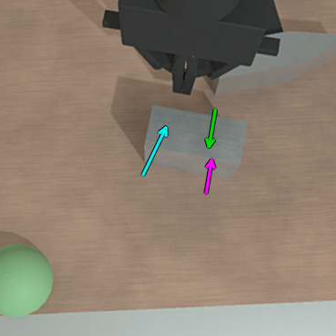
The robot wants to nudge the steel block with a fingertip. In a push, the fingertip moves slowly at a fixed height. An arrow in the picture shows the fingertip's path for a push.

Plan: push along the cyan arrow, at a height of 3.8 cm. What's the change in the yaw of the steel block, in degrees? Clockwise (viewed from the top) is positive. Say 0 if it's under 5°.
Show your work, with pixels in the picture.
The push goes from (143, 174) to (165, 127).
In the picture, it goes mostly up.
The center of mass is at (193, 143). Projected to the push's height, it's at (195, 137).
The push's line passes left of the center of mass.
Pushing up, left of the center of mass, turns it clockwise.
Answer: 30
